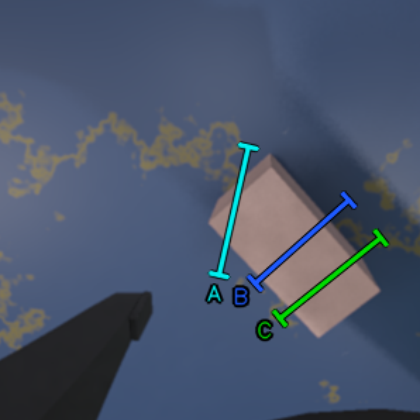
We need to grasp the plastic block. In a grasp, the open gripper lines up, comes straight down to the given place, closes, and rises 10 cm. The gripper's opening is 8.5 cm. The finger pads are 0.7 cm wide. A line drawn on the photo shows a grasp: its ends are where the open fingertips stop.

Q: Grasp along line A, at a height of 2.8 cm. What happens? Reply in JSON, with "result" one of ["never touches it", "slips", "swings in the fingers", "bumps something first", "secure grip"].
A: {"result": "slips"}
